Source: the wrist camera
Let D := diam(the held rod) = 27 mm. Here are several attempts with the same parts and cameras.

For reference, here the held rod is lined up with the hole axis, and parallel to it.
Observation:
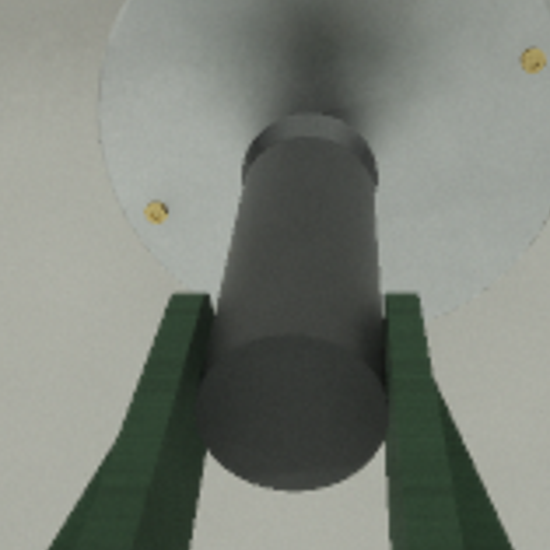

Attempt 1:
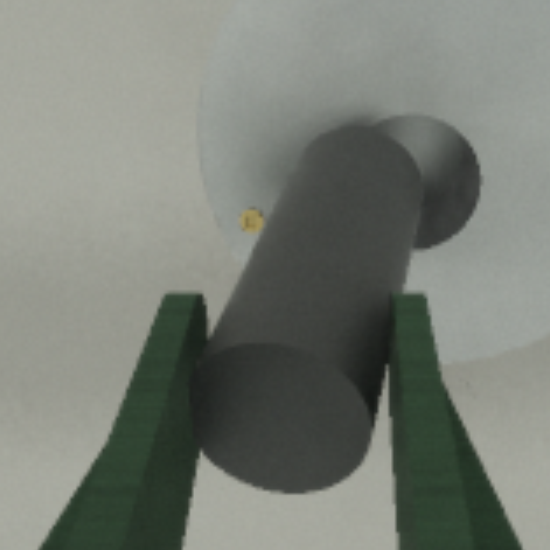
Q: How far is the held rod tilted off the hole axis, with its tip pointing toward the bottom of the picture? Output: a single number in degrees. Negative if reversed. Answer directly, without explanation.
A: -13

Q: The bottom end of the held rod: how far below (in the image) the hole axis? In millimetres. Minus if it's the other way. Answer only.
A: -0.4

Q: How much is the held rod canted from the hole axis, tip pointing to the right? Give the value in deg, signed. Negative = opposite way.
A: 10

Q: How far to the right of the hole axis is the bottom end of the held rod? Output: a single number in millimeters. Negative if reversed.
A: -11.2

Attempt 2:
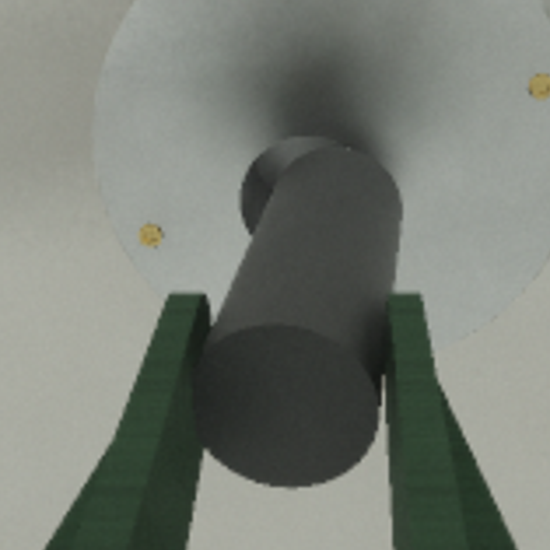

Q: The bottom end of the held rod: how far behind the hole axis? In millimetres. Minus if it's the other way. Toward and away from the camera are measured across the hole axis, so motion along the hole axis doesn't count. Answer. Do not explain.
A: 0.0

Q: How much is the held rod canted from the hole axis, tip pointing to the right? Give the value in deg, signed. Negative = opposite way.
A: 6

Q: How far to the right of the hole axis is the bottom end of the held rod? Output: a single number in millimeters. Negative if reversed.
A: 5.6
